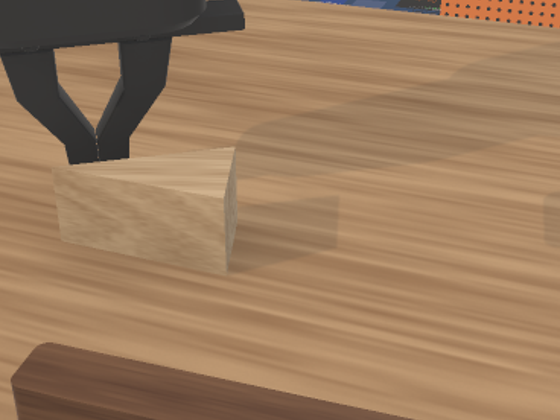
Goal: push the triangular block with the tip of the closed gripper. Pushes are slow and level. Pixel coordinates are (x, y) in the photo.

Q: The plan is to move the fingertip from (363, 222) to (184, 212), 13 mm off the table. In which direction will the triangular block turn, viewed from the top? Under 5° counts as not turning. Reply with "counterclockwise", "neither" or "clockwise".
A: neither
